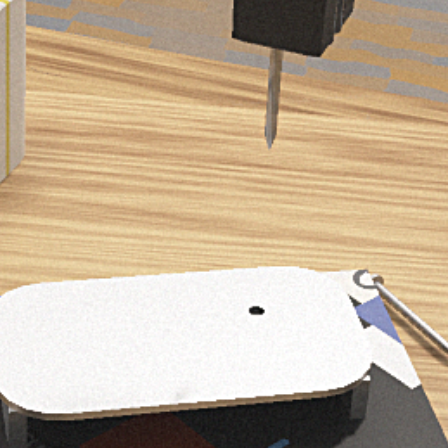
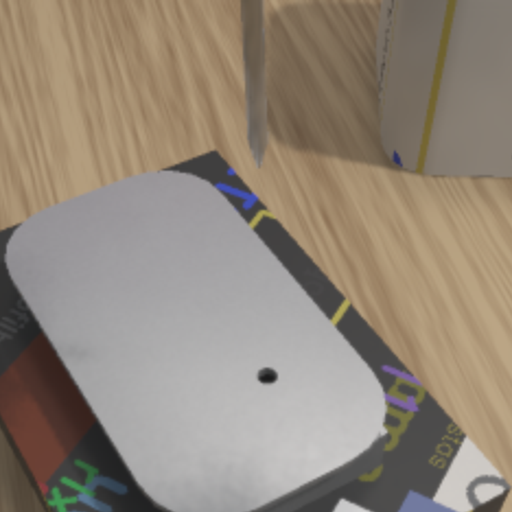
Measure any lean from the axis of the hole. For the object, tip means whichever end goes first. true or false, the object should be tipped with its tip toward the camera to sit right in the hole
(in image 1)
true

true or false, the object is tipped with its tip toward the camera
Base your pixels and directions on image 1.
false

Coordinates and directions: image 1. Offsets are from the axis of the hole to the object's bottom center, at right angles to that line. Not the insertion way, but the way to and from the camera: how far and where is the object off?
1.2 mm too close to the camera

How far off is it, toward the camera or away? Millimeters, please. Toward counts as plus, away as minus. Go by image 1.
+1.2 mm
